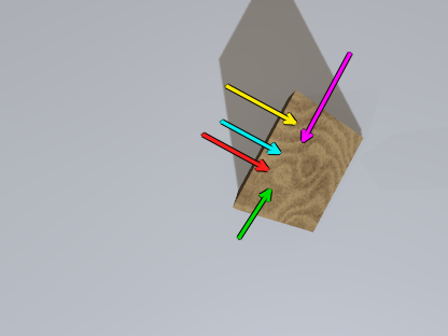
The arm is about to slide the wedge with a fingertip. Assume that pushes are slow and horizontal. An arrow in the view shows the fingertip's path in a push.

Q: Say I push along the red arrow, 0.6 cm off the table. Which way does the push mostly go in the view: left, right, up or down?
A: right

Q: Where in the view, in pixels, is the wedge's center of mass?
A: (291, 160)

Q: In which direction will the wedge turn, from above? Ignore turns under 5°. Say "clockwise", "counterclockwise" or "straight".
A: counterclockwise
